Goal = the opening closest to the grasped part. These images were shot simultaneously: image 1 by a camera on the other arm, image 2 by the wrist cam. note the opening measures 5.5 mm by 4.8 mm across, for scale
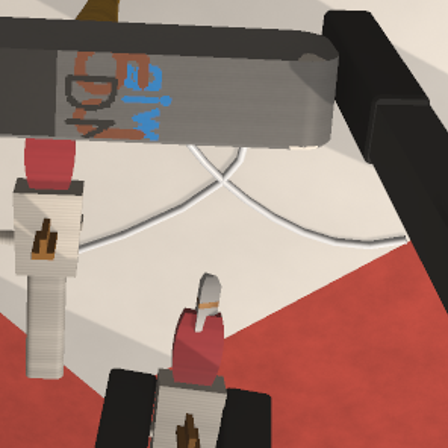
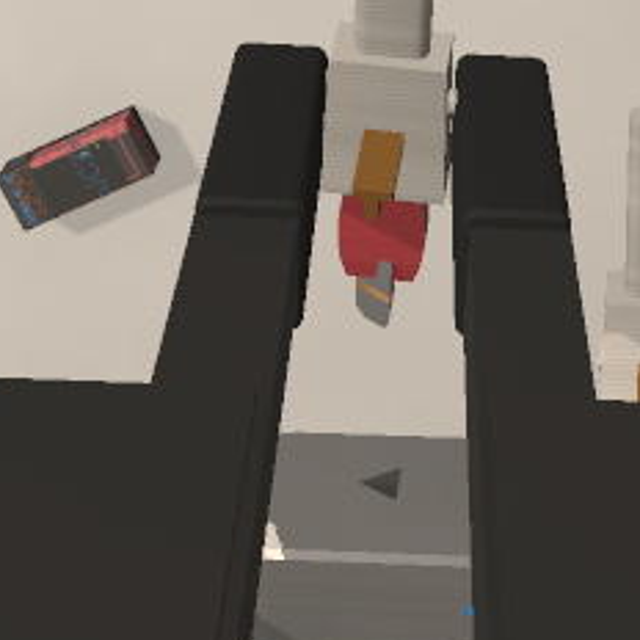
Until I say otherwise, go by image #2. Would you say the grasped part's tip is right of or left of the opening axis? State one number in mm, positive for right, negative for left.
+0.4
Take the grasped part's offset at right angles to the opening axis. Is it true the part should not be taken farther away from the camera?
No
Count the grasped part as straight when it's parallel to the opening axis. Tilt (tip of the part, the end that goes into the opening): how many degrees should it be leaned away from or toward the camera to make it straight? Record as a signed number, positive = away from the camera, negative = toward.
-7°
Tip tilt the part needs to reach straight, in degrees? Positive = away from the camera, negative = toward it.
-7°
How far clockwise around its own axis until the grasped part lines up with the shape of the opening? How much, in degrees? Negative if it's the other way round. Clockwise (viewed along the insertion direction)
0
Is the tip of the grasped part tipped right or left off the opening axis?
Left
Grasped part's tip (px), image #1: (209, 275)
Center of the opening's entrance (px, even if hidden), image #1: (224, 124)
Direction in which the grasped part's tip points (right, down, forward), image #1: [0.15, -0.98, -0.14]
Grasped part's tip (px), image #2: (378, 319)
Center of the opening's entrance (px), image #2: (385, 481)
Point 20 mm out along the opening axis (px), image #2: (376, 351)
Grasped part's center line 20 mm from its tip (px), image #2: (385, 182)
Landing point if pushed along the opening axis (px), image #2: (390, 507)
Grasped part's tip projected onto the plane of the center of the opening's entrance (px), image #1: (219, 131)
